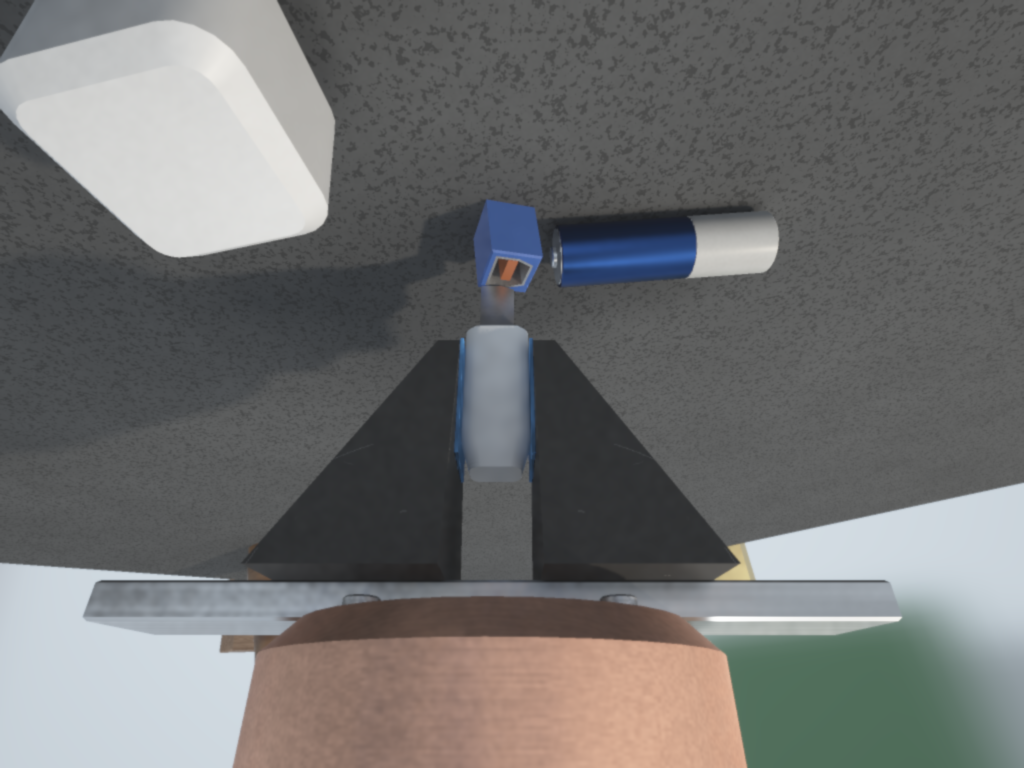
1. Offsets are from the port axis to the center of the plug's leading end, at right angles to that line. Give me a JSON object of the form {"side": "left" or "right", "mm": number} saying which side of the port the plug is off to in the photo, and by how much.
{"side": "left", "mm": 3.2}
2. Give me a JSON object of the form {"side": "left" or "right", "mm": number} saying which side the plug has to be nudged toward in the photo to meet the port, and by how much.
{"side": "right", "mm": 3.2}
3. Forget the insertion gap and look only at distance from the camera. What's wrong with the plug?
Too far from the camera.
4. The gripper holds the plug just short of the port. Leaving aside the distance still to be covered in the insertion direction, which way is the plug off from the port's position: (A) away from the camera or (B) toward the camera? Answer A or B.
A
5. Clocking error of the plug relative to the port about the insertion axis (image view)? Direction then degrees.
CCW 17 deg
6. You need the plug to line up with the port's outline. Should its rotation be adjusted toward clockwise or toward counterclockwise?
It should be adjusted toward clockwise.
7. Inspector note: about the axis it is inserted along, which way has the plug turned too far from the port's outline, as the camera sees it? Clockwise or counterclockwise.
counterclockwise
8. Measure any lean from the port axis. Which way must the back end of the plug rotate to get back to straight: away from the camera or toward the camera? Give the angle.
Away from the camera, 2°
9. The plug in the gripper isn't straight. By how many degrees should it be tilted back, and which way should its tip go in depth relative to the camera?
2°, tip toward the camera
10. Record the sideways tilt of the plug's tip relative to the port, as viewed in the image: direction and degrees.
Right, 5°
